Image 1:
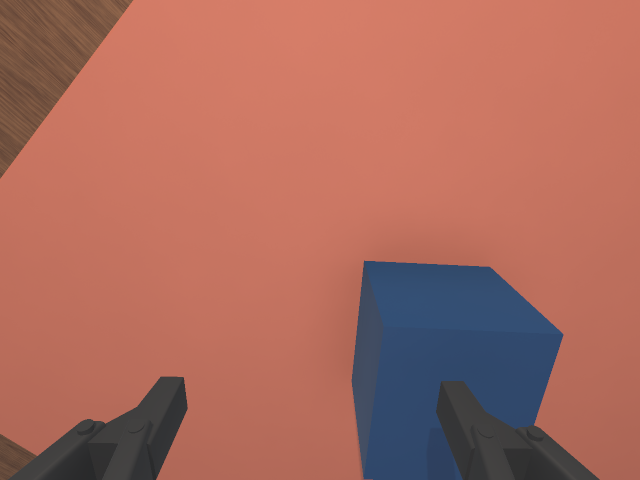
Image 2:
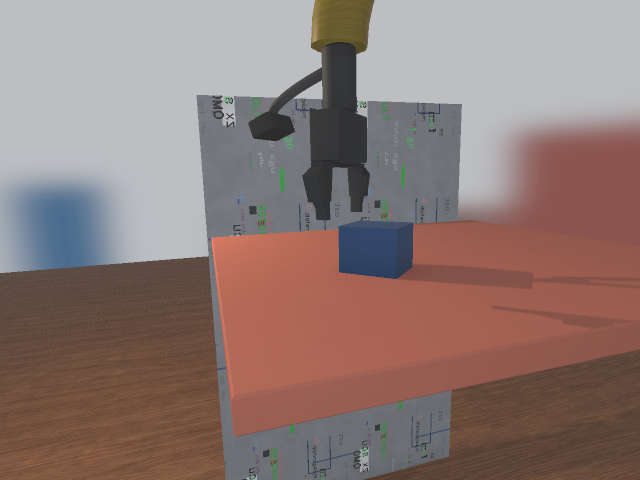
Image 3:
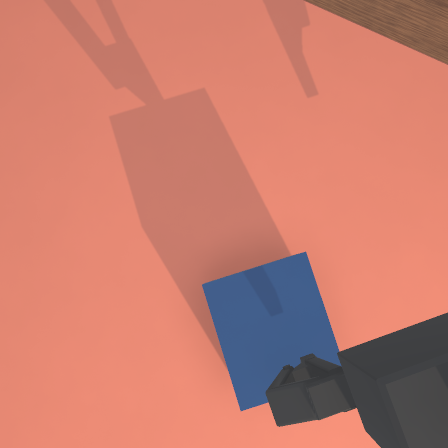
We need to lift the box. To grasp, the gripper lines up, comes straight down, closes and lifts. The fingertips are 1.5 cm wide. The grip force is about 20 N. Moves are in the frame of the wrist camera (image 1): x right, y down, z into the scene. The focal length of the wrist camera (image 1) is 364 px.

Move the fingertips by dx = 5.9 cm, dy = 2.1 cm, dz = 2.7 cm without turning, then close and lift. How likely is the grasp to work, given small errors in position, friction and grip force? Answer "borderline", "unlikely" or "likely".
borderline

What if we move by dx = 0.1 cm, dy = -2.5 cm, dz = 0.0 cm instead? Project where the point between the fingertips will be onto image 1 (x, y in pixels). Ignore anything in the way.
[315, 328]

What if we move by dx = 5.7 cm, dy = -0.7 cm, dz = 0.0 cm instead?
[464, 377]

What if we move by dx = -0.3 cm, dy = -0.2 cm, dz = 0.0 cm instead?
[305, 389]

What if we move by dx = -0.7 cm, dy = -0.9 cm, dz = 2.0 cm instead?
[297, 353]
